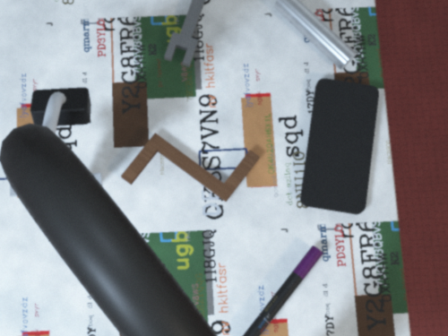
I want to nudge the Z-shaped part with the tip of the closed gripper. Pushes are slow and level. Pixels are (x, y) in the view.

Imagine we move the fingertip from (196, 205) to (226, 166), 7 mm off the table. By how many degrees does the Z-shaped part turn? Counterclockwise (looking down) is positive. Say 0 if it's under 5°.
26
